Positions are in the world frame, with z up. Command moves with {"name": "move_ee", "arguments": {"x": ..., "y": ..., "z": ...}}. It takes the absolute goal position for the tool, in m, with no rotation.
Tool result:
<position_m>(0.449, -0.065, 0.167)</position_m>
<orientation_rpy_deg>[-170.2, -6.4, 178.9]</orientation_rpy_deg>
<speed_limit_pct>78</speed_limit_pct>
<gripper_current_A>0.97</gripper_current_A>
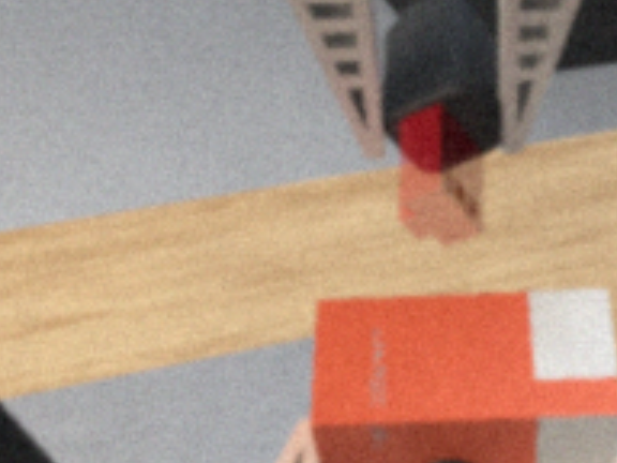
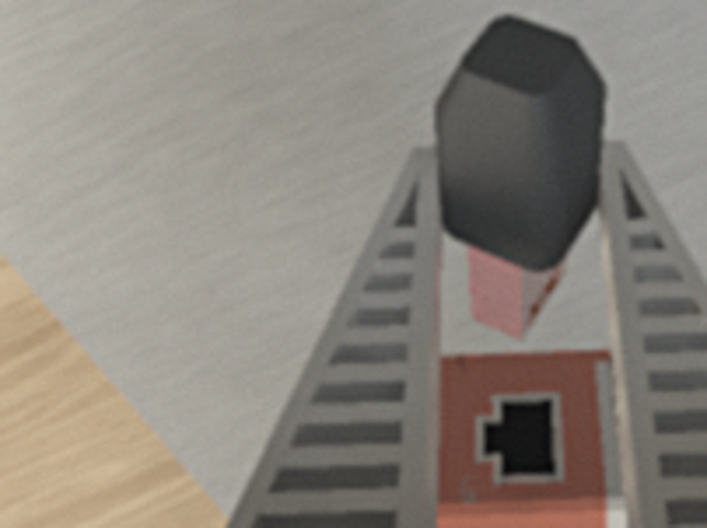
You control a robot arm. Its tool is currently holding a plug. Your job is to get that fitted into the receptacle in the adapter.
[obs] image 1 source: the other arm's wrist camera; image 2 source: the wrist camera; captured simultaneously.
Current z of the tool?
0.167
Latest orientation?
[-170.2, -6.4, 178.9]
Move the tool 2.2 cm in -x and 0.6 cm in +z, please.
{"name": "move_ee", "arguments": {"x": 0.427, "y": -0.065, "z": 0.173}}
